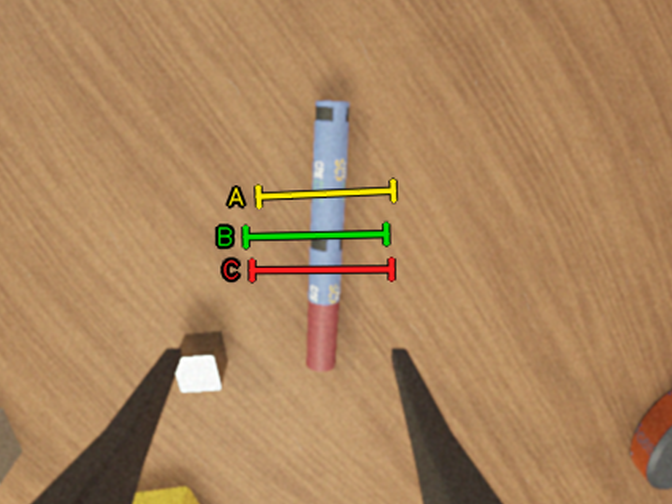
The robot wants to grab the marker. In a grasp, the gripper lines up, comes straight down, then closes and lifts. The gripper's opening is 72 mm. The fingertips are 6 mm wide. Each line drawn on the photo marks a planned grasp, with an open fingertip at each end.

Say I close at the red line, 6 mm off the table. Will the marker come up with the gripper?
Yes.
